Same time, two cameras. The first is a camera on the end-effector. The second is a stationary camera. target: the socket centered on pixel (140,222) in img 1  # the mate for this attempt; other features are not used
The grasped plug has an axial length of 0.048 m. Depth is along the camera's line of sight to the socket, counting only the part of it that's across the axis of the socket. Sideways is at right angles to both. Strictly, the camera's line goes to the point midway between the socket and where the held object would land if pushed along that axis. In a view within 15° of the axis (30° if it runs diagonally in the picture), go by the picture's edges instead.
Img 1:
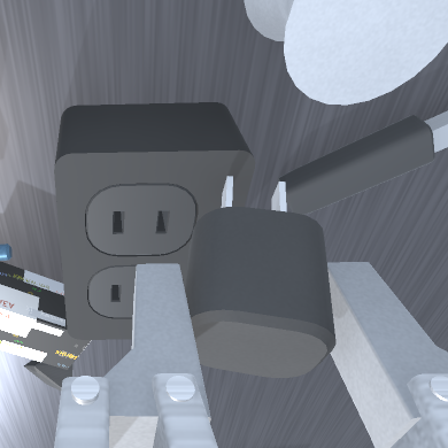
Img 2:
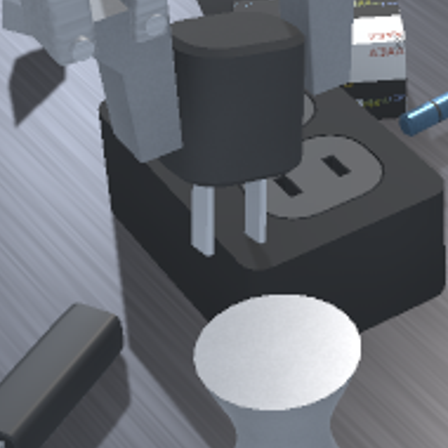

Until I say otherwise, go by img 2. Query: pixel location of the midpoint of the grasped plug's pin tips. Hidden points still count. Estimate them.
(228, 245)

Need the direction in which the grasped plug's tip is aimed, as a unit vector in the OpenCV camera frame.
[-0.06, 0.95, 0.30]

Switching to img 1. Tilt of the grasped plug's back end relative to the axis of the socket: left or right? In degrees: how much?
left, 15°

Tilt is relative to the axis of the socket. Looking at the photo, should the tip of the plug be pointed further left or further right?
It should be pointed further left.

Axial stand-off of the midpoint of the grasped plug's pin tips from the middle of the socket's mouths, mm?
2.0 mm

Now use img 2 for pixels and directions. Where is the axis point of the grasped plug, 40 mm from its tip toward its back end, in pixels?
(232, 67)

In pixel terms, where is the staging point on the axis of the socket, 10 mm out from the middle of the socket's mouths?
(310, 140)

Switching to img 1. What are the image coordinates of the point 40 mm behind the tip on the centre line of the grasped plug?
(251, 317)

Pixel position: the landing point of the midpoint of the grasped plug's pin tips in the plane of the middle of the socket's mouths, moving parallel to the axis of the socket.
(250, 183)

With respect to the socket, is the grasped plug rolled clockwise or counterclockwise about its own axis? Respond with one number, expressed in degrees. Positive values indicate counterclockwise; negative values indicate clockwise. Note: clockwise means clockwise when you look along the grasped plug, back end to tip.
0

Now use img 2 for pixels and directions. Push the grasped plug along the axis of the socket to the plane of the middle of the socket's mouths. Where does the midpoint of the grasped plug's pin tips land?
(229, 252)

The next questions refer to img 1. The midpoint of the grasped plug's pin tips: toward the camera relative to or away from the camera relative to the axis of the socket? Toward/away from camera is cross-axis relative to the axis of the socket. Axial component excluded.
toward

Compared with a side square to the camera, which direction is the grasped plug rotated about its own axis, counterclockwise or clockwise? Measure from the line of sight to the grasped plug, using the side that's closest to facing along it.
clockwise

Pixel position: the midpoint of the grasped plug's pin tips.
(252, 187)

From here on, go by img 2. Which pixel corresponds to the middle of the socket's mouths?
(312, 175)

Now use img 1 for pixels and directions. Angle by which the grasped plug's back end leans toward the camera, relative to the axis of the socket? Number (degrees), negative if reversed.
-7

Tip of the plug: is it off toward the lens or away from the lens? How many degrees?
Toward the lens, 7°

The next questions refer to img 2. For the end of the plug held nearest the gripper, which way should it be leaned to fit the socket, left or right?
left

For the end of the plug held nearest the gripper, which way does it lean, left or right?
right
